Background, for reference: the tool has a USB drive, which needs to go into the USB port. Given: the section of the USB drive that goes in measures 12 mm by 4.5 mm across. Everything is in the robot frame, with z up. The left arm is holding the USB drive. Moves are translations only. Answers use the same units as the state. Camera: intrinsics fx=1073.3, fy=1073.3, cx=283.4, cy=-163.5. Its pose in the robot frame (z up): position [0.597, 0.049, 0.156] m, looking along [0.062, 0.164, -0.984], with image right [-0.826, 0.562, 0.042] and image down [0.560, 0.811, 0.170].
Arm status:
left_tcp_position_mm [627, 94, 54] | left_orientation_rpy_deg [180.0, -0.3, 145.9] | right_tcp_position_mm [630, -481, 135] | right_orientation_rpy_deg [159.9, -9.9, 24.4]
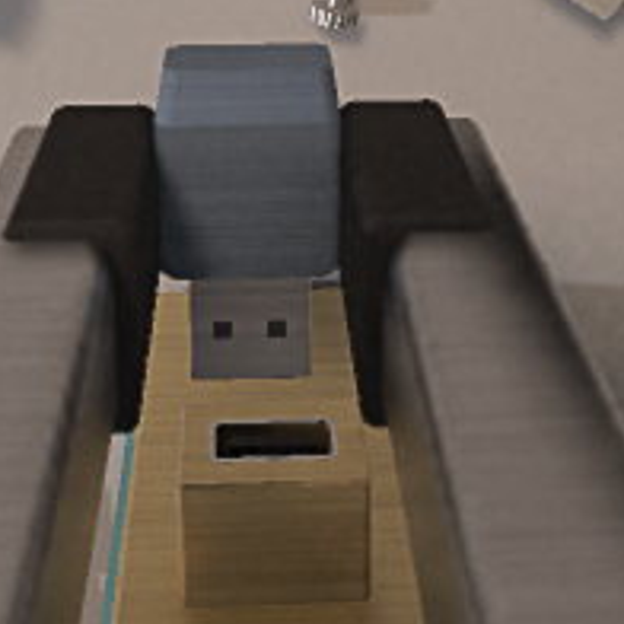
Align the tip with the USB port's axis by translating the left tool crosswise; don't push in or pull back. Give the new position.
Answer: [625, 95, 50]
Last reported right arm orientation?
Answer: [159.9, -9.9, 24.4]
